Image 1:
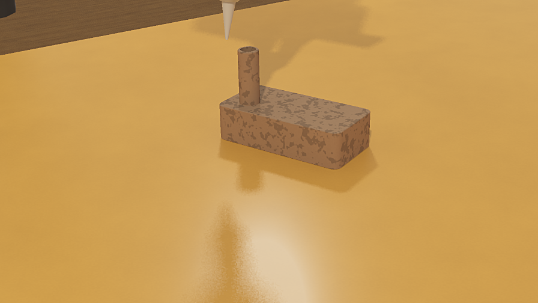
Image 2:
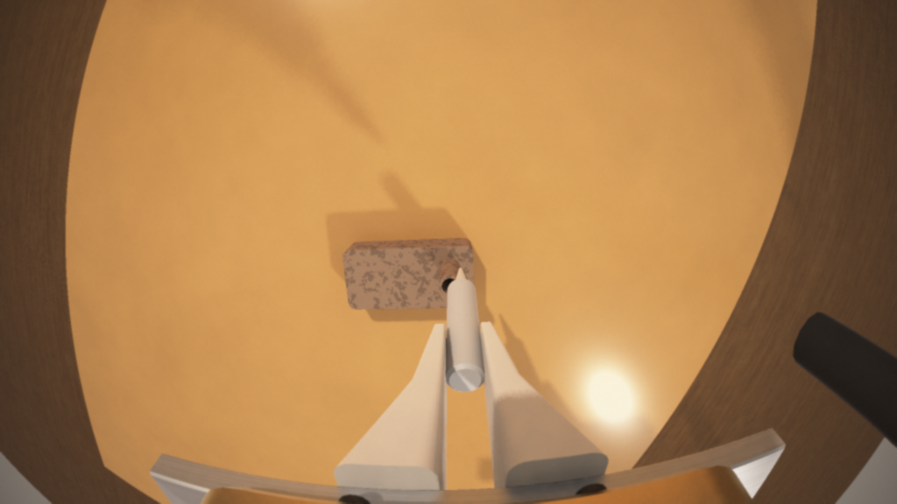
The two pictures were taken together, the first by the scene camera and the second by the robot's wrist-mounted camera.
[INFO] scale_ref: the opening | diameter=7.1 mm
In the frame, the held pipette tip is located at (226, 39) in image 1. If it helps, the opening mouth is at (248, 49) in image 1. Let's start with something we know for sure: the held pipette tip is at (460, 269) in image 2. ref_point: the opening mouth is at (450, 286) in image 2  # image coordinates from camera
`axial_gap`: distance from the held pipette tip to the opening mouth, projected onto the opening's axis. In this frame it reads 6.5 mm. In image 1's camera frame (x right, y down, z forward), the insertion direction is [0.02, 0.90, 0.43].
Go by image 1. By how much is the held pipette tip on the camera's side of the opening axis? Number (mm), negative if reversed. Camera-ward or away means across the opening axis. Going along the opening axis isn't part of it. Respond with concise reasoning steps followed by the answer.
Image 1: tip at (226, 39), opening at (248, 49)
Image 2: tip at (460, 269), opening at (450, 286)
Let g be the gap along the axis, d the offset away from image 1's camera, and s the offset to the right in image 1
s ≈ -9.3 mm
In image 1 it looks 4.6 mm out along the axis: 0.95 g + 0.31 d = 4.6
In image 2 it looks 4.1 mm across the axis (right is positive): 0.64 d - 0.77 s = 4.1
Solving: g = 6.4 mm, d = -4.8 mm
So: 4.8
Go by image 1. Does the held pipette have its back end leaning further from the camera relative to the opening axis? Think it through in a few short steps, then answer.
If it were straight, the held pipette would be seen about 73° from end-on
It's seen about 79° from end-on
Its back end leans 79 - 73 = 6° further from the camera, so its tip points nearer to the camera
So: yes
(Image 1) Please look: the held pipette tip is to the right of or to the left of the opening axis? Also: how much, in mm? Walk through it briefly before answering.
Tip at (226, 39), opening at (248, 49)
Gap along the axis ≈ 6.5 mm
Pushed straight in, it lands at (227, 53)
Its miss has a component of 20.9 px to the left
Scale that way ≈ 2.23 px/mm
Offset = 20.9 / 2.23 = 9.4 mm
So: left, 9.4 mm
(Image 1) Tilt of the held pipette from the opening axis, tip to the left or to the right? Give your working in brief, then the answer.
Tip at (226, 39)
10 mm back along its center line: (227, 16)
If it were straight, that would be at (225, 17)
The difference has a component of 2.1 px to the right
At about 2.29 px/mm, that's 2.1 / 2.29 = 0.9 mm
Its back end leans asin(0.9 / 10) = 5° that way, so its tip points to the left
So: left
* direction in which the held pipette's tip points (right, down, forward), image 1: [-0.07, 0.95, 0.32]
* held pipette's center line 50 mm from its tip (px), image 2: (463, 345)
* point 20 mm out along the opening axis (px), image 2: (449, 304)
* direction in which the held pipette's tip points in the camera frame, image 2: [0.01, -0.40, 0.92]
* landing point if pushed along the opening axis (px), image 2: (460, 264)
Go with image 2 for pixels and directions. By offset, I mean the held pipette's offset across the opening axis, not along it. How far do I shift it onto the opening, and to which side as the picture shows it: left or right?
4.5 mm to the left
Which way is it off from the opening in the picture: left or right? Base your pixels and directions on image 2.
Right
